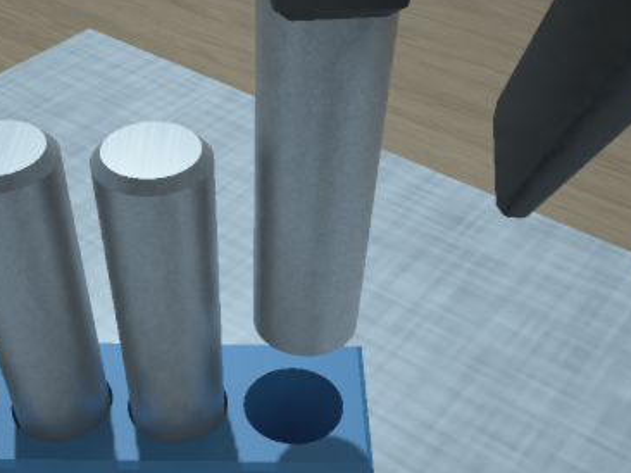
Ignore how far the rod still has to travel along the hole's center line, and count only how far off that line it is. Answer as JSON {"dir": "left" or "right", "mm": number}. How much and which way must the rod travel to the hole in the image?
{"dir": "left", "mm": 1.4}
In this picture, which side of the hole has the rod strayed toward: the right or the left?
It has strayed toward the right.
